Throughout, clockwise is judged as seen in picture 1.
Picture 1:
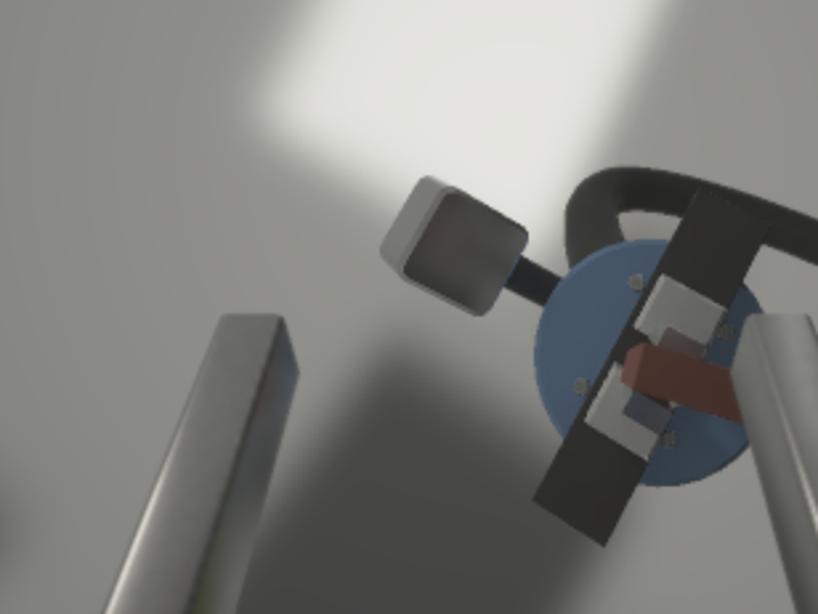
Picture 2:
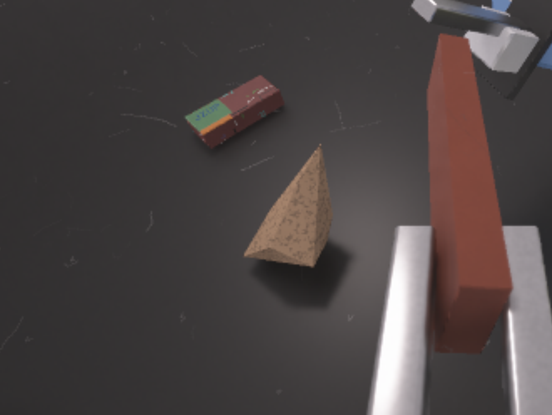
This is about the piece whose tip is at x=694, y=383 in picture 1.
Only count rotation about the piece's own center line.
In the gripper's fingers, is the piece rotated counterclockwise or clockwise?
Counterclockwise
